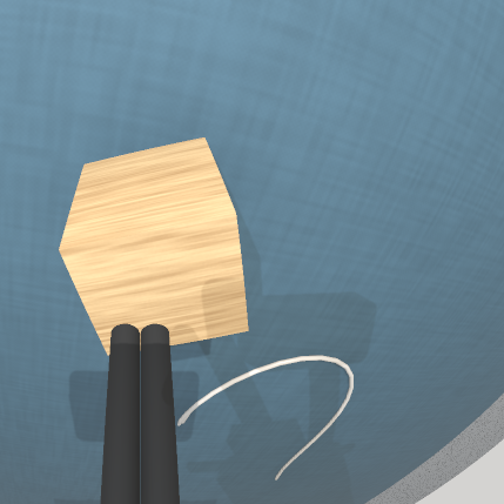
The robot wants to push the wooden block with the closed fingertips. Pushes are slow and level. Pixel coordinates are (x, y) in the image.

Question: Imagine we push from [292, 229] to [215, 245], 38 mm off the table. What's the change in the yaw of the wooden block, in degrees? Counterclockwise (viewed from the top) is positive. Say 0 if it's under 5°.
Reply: 0
